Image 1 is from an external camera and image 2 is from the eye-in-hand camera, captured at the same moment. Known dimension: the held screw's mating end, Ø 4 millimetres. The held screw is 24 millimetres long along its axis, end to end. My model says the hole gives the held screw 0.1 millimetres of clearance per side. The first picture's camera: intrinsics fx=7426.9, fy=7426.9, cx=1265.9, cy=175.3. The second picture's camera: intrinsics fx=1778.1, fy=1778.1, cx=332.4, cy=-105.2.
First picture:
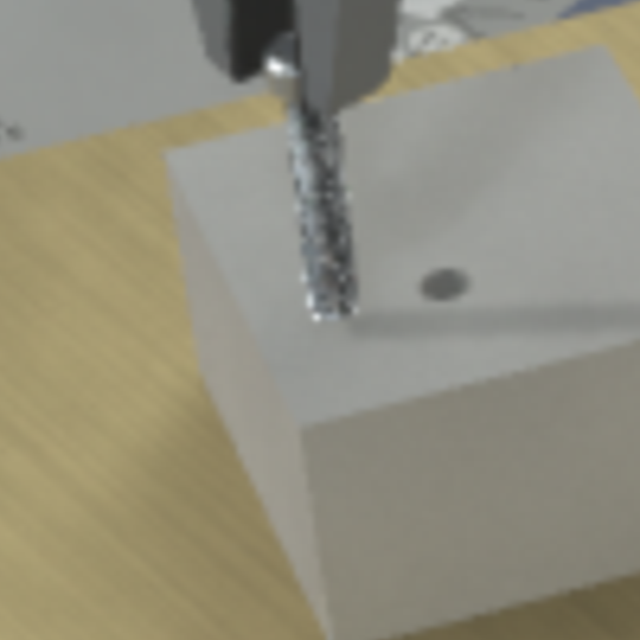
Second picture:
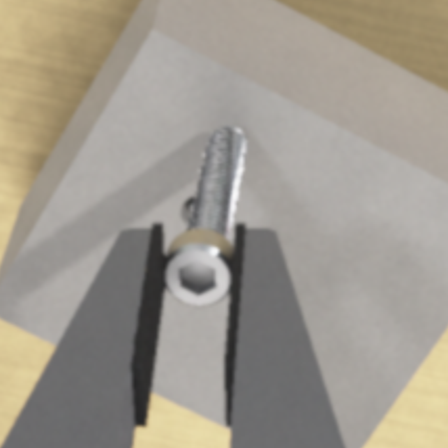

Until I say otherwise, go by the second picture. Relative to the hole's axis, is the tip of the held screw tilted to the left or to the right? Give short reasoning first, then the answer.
Tip at (228, 143)
20 mm back along its center line: (203, 253)
If it were straight, that would be at (212, 253)
The difference has a component of 9.4 px to the left
At about 11.54 px/mm, that's 9.4 / 11.54 = 0.8 mm
Its rear end leans asin(0.8 / 20) = 2° that way, so its tip points to the right
Answer: Right
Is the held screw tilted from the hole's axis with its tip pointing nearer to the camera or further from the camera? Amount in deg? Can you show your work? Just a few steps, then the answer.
If it were straight, the held screw would be seen about 28° from end-on
It's seen about 29° from end-on
Its rear end leans 29 - 28 = 1° further from the camera, so its tip points nearer to the camera
Answer: 1 deg nearer
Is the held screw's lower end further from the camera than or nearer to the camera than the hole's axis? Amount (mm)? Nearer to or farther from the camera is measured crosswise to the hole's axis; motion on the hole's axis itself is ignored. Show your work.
The second picture: tip at (228, 143), hole at (201, 213)
The first picture: tip at (334, 307), hole at (444, 284)
Let g be the gap along the axis, d the offset away from the second picture's camera, and s the offset to the right in the second picture
s ≈ 1.5 mm
In the second picture it looks -7.0 mm out along the axis: 0.51 g + 0.86 d - 0.01 s = -7.0
In the first picture it looks -0.6 mm out along the axis: 0.83 g + 0.3 d + 0.46 s = -0.6
Solving: g = 1.8 mm, d = -9.2 mm
Answer: 9.2 mm nearer
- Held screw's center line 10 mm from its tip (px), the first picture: (322, 200)
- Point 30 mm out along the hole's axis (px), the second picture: (173, 396)
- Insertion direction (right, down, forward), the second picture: [0.01, -0.35, 0.94]
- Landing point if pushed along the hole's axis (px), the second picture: (229, 134)
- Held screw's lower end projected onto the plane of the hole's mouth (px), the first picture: (337, 326)
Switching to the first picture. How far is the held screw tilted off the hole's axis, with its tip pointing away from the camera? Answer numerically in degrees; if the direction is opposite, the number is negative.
+2
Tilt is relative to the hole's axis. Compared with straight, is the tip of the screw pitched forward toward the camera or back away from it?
The tip is pitched back away from the camera.
